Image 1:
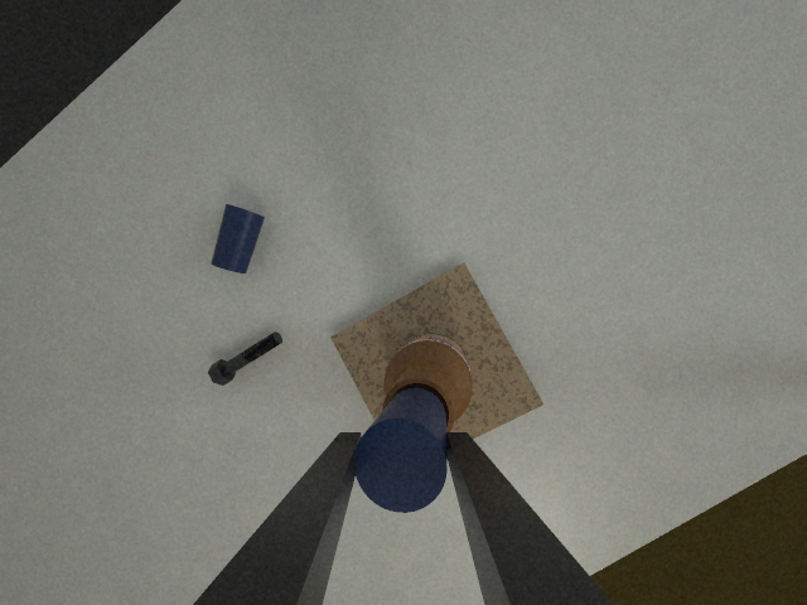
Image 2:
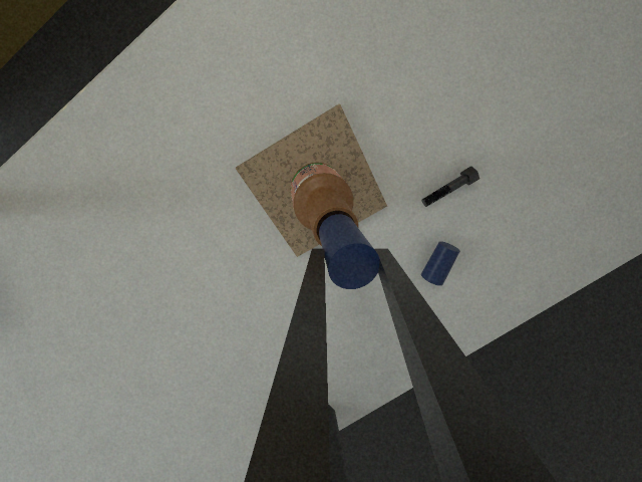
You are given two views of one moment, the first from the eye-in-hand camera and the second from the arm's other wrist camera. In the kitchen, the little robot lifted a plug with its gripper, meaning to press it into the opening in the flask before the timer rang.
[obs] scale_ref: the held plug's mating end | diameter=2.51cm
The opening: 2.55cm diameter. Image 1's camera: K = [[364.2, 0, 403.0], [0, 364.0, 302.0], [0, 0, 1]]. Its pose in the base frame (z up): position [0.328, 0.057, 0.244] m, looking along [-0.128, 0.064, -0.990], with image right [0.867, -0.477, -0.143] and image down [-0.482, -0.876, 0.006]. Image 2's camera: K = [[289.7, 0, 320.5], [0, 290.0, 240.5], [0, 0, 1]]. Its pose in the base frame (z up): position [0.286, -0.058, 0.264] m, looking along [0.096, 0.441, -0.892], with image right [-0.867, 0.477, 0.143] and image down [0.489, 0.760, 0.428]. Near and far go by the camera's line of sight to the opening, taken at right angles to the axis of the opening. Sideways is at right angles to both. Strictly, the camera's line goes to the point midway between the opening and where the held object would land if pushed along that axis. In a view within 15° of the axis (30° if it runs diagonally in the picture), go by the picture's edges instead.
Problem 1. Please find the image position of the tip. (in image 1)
[416, 417]

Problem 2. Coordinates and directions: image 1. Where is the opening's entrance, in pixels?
[417, 414]

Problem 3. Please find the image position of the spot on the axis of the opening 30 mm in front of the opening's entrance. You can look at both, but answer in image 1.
[408, 442]

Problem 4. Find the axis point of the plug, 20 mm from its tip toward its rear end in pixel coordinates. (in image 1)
[410, 435]

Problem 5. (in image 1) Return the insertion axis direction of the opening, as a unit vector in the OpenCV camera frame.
[0.14, -0.01, 0.99]

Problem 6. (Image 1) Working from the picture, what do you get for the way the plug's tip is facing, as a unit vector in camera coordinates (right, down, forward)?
[0.14, 0.00, 0.99]

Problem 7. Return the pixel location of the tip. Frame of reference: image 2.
[337, 231]

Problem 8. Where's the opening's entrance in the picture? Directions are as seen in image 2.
[336, 229]

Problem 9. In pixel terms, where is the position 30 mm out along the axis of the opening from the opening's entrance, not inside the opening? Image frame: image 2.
[346, 250]

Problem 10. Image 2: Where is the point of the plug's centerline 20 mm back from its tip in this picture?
[344, 246]

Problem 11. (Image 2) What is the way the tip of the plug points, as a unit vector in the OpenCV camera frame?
[-0.14, -0.43, 0.89]

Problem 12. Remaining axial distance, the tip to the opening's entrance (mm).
4.4 mm

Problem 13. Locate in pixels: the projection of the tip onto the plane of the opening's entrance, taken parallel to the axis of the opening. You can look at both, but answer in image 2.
[336, 229]

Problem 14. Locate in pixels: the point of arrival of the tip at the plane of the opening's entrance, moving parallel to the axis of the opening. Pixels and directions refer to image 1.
[417, 414]

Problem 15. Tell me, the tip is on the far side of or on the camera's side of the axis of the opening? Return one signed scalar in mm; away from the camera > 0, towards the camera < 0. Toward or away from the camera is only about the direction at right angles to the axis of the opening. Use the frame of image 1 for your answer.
0.1
